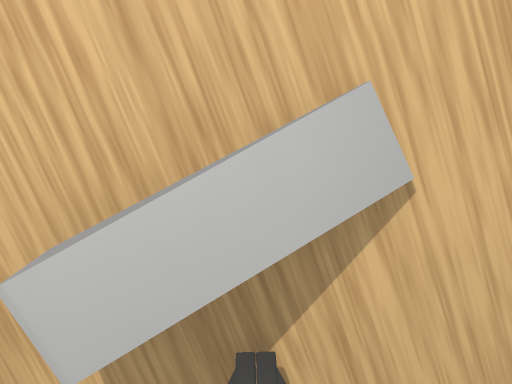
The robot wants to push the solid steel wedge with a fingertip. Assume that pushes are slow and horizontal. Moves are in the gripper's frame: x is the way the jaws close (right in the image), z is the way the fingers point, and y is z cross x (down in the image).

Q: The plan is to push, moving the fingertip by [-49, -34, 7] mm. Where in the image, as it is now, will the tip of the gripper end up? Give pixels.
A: [96, 265]

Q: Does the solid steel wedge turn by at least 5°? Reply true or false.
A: true
